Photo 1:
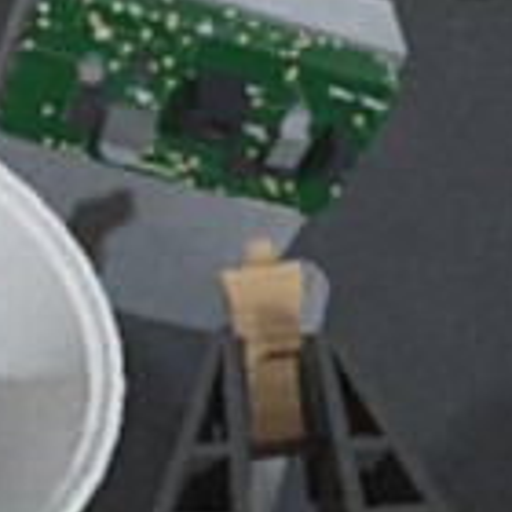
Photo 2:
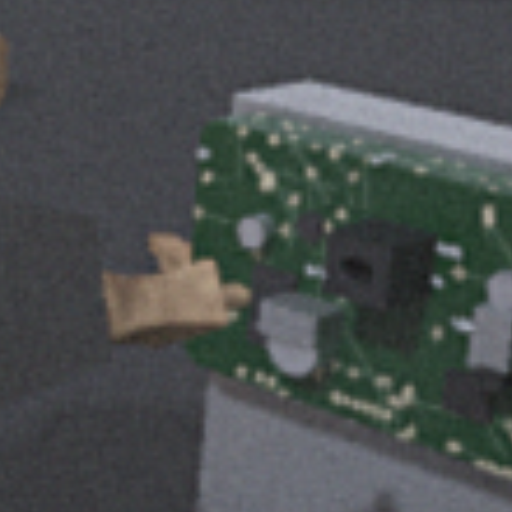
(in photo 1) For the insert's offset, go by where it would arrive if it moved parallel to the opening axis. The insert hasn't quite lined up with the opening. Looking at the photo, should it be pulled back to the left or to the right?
It should be pulled back to the left.
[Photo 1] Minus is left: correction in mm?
-4.7 mm
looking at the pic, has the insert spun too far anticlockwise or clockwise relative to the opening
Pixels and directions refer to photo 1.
anticlockwise
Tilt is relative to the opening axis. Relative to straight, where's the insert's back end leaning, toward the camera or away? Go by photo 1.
It's leaning toward the camera.
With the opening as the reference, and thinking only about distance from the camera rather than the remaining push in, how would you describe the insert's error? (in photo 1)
Closer to the camera than the target
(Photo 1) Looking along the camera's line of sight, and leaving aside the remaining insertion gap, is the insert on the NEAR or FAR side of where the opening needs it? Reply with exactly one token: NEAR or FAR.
NEAR
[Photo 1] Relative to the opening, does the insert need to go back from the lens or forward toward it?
Back from the lens, 1.3 mm.
